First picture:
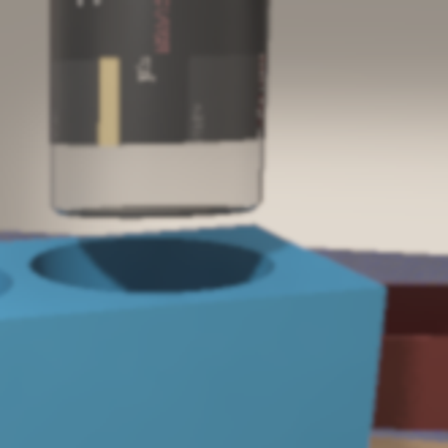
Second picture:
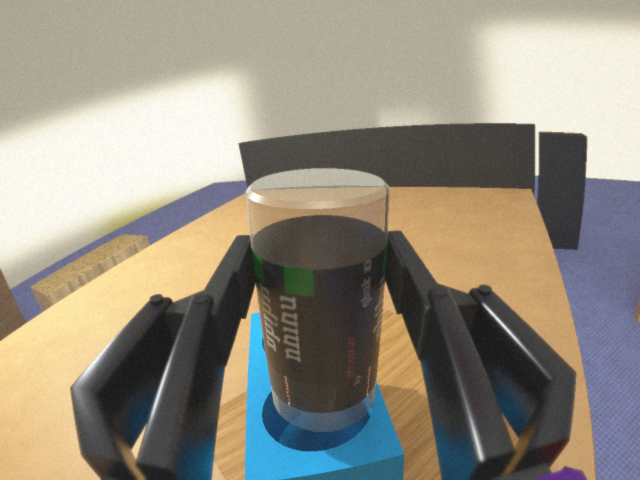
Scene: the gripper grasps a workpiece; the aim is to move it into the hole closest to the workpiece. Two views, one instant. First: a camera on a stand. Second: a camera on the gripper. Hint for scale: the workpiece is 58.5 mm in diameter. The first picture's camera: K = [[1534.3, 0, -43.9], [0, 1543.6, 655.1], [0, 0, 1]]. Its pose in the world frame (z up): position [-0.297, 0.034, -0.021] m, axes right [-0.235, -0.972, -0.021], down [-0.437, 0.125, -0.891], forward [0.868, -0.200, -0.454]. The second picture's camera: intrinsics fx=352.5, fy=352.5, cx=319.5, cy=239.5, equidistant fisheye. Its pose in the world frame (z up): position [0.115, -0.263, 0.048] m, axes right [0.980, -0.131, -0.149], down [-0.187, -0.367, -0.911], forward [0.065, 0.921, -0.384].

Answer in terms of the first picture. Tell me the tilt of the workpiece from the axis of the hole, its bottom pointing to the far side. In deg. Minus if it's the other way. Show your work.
If it were straight, the workpiece would be seen about 79° from end-on
It's seen about 86° from end-on
Its rear end leans 86 - 79 = 7° to the far side, so its bottom points to the near side
So: -7

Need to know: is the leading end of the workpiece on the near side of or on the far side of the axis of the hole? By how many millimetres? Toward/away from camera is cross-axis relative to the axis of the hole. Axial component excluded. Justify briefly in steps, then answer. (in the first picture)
The first picture: bottom at [155, 211], hole at [150, 263]
The second picture: bottom at [323, 394], hole at [316, 406]
Let g be the gap along the axis, d the offset away from the first picture's camera, and s the offset to the right in the first picture
s ≈ 0.7 mm
In the first picture it looks 13.9 mm out along the axis: 0.98 g + 0.22 d = 13.9
In the second picture it looks 5.7 mm across the axis (right is positive): 0.92 d - 0.4 s = 5.7
Solving: g = 12.7 mm, d = 6.5 mm
So: 6.5 mm to the far side

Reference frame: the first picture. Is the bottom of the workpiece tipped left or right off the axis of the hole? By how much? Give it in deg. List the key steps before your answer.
Bottom at [155, 211]
50 mm back along its center line: [158, 15]
If it were straight, that would be at [162, 15]
The difference has a component of 3.9 px left
At about 3.81 px/mm, that's 3.9 / 3.81 = 1.0 mm
Its rear end leans asin(1.0 / 50) = 1° that way, so its bottom points right
So: 1 degree right
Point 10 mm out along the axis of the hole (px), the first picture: [152, 226]
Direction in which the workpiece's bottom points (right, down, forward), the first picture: [0.03, 0.94, 0.34]
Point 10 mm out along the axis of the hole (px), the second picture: [313, 395]
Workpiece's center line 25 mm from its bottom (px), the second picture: [322, 363]
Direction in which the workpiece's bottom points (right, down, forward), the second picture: [0.03, 0.92, 0.39]
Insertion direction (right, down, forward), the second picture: [0.15, 0.91, 0.38]
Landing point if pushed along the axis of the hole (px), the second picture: [326, 407]
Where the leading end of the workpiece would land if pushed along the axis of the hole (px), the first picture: [153, 258]

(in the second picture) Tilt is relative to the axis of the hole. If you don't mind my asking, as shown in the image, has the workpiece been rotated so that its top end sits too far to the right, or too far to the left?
Its top end sits 7° too far to the right.

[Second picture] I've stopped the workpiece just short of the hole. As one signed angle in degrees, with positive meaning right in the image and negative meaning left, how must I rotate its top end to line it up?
-7°
